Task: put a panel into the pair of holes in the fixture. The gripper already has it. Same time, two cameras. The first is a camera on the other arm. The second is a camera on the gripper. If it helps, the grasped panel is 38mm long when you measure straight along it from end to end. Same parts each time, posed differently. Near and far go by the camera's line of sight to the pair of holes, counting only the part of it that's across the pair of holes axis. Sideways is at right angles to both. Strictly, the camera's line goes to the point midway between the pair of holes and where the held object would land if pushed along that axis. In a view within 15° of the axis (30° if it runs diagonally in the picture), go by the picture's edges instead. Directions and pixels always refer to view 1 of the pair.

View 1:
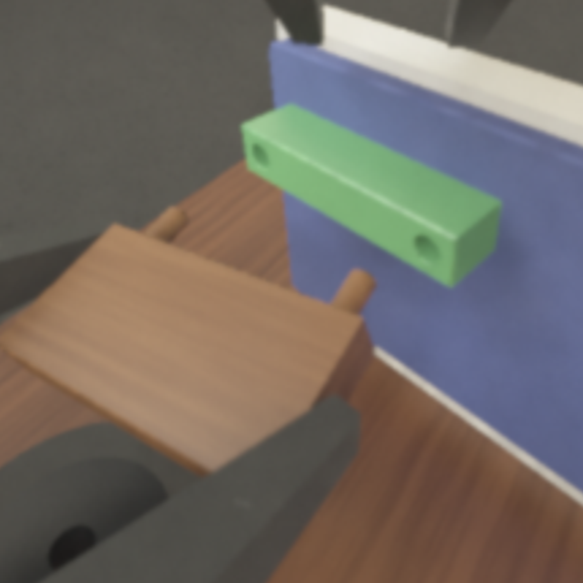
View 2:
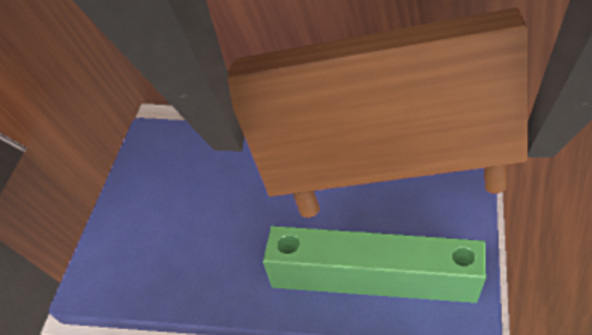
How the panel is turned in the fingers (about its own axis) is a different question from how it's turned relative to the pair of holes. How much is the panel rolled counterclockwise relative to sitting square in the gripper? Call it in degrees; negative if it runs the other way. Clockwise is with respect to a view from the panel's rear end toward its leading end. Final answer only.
-1.6
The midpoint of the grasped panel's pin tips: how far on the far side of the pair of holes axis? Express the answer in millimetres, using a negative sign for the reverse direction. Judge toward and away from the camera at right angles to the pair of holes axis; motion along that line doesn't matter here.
8
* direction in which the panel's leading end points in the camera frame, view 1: [0.47, -0.67, 0.57]

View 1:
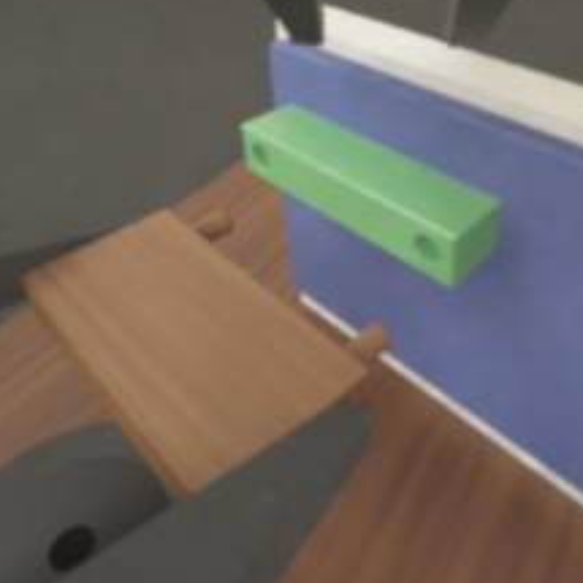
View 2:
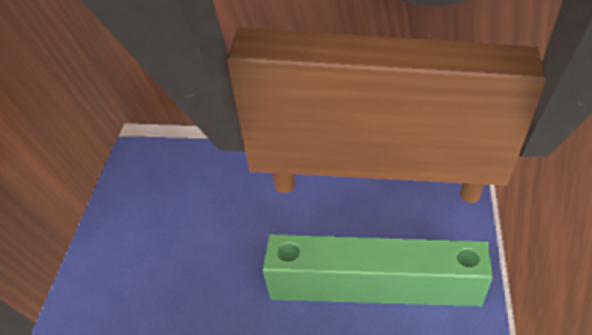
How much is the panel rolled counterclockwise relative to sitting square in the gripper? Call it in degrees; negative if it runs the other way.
0.0
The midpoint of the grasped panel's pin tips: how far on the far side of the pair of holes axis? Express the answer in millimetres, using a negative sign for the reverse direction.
7
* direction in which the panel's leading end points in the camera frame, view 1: [0.68, -0.39, 0.61]

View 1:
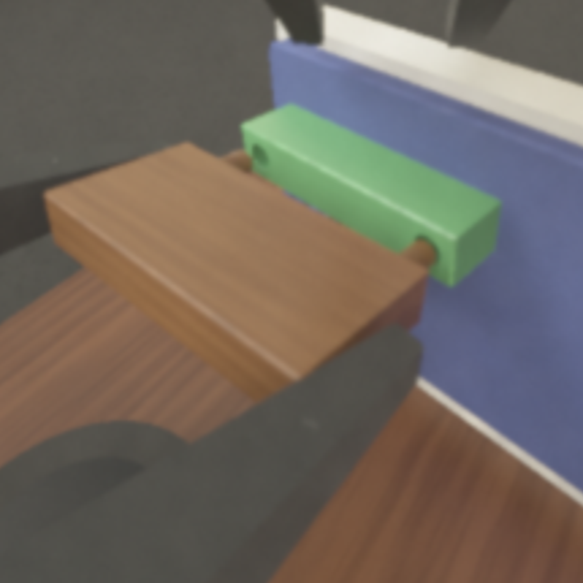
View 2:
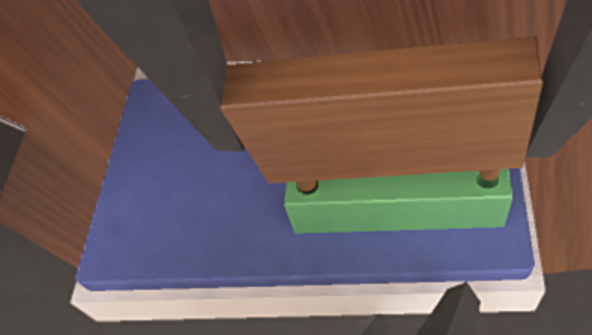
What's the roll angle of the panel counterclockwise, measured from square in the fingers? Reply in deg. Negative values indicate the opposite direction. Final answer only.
0.8
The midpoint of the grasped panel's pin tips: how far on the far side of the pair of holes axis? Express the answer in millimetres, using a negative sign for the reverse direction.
0
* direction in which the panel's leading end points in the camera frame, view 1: [0.60, -0.34, 0.73]

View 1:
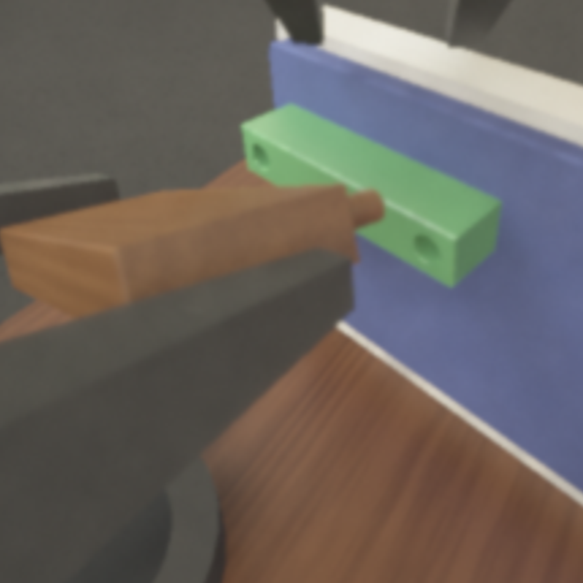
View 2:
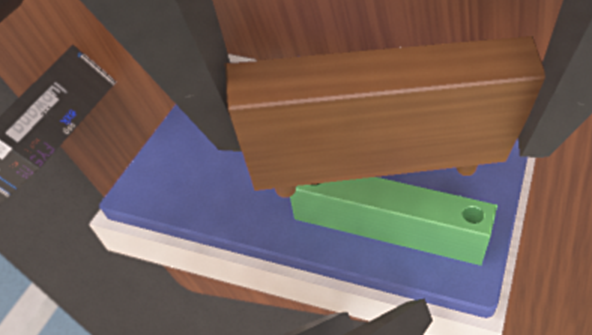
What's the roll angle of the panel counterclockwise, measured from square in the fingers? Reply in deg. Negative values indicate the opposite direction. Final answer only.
10.8
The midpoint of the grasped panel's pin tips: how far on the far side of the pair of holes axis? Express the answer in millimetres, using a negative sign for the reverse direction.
-6
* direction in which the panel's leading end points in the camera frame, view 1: [0.72, -0.21, 0.66]
